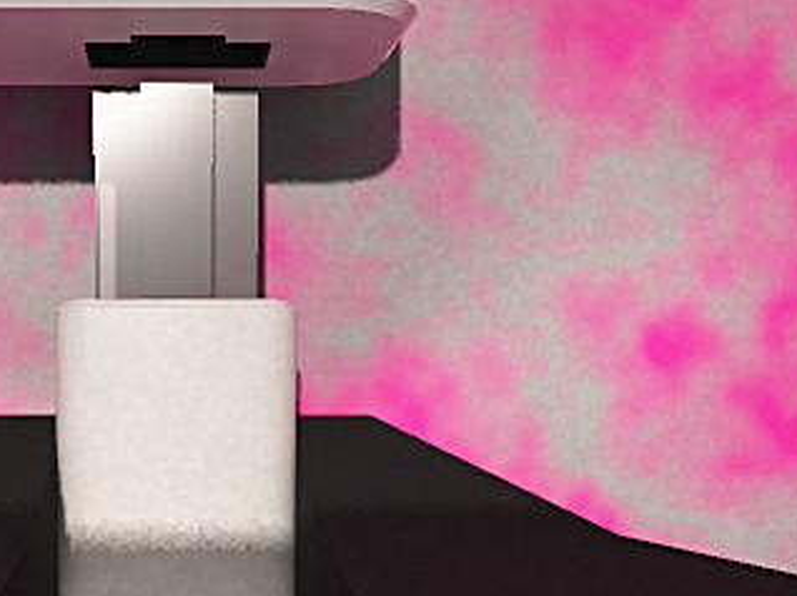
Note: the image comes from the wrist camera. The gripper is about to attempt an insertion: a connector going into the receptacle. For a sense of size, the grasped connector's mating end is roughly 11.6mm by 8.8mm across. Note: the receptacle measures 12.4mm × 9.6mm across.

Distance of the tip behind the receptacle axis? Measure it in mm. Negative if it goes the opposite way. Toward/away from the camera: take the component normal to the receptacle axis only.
1.1
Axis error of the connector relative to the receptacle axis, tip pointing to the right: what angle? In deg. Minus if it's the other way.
0
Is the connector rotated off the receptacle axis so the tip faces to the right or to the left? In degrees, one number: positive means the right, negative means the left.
0
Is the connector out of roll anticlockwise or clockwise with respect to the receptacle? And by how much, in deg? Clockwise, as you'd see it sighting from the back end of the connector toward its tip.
0°
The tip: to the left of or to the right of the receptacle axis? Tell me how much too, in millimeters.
Left, 0.1 mm
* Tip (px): [176, 95]
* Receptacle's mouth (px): [177, 55]
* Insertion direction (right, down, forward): [0.00, -0.99, -0.11]
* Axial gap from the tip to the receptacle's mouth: 2.6 mm
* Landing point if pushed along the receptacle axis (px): [176, 59]
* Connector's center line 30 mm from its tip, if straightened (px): [176, 504]
